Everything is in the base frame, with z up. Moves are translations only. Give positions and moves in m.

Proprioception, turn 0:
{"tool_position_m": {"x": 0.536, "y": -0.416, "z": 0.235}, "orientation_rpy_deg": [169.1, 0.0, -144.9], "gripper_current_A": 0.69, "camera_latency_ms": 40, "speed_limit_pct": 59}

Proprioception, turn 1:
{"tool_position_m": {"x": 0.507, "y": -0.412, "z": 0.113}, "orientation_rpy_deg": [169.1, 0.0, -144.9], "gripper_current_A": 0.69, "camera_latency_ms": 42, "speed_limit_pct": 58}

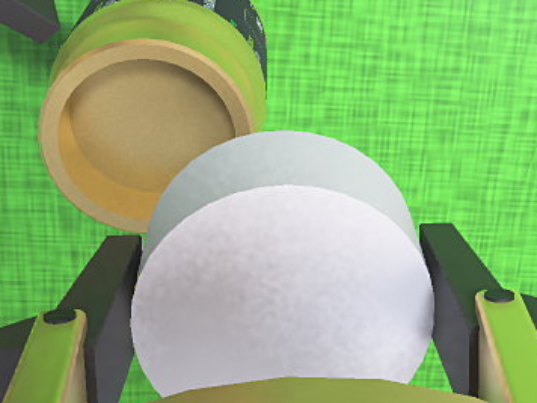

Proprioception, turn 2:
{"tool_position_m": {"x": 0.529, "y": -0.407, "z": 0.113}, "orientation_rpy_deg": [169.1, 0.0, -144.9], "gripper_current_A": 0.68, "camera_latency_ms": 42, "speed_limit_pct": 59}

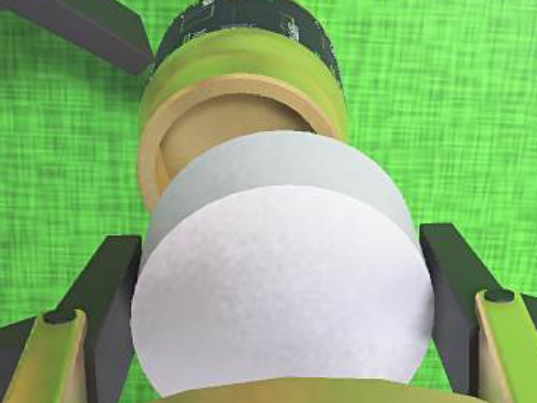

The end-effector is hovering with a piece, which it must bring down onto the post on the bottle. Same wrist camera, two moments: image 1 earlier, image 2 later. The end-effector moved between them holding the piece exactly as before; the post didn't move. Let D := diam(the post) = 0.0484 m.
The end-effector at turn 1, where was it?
{"x": 0.507, "y": -0.412, "z": 0.113}
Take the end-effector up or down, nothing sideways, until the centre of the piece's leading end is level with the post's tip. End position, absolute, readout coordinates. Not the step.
{"x": 0.529, "y": -0.407, "z": 0.075}
